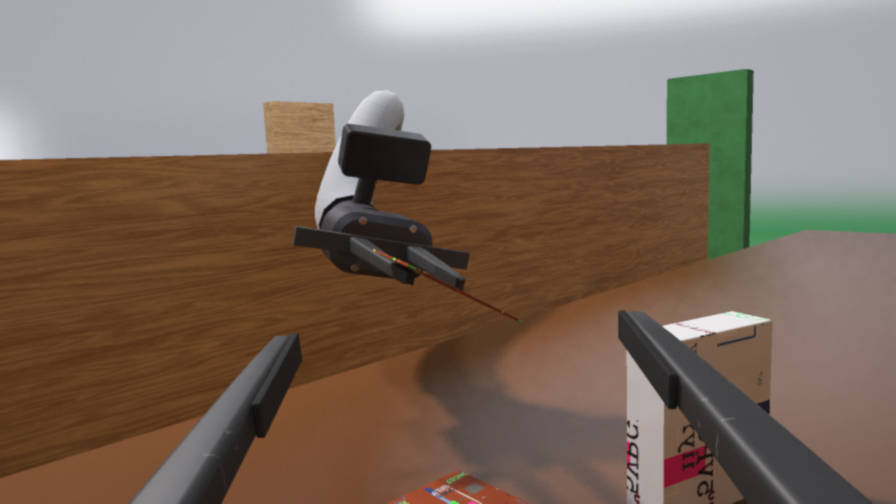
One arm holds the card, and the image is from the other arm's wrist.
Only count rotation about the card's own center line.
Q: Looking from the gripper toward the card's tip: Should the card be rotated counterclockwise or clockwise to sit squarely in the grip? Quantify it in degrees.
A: Clockwise, 18°
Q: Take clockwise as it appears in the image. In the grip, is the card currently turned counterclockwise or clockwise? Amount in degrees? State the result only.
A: Clockwise, 18°
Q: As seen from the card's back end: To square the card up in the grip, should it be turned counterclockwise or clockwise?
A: Clockwise
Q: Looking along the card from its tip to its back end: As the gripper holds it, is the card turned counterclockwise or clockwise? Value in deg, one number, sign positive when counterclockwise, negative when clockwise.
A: -18
